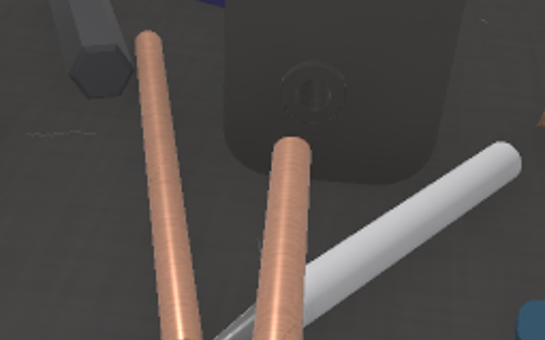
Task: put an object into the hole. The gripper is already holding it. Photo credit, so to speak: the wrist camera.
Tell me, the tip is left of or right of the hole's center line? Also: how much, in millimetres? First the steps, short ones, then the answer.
Tip at (291,152), hole at (313,95)
Gap along the axis ≈ 22.6 mm
Pushed straight in, it lands at (296,92)
Its miss has a component of 16.7 px left
Scale that way ≈ 4.93 px/mm
Offset = 16.7 / 4.93 = 3.4 mm
Answer: 3.4 mm left

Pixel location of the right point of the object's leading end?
(310,154)

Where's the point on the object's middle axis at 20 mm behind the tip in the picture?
(286,218)

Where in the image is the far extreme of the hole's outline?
(312,111)

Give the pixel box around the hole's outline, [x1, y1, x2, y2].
[295, 79, 330, 111]

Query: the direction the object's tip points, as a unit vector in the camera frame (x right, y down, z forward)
[0.04, -0.67, 0.74]

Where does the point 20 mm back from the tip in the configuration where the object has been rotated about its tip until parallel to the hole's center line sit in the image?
(286,218)
